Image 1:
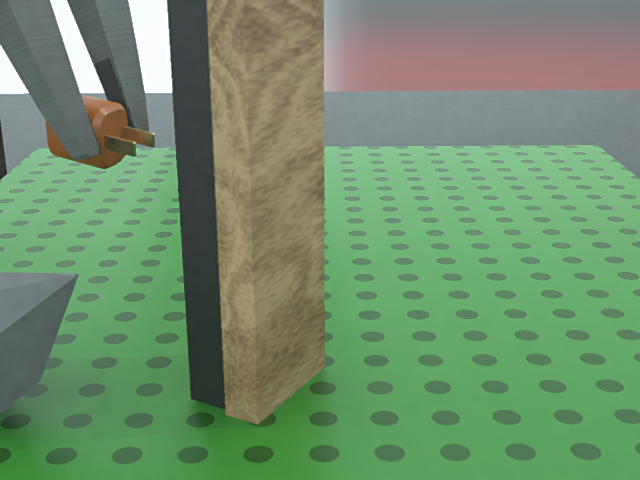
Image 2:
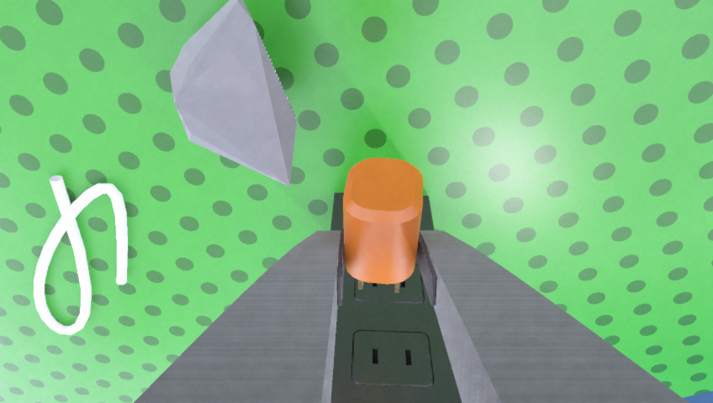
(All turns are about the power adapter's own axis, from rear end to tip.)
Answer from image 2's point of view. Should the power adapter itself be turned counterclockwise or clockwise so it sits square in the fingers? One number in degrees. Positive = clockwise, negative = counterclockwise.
-6.6
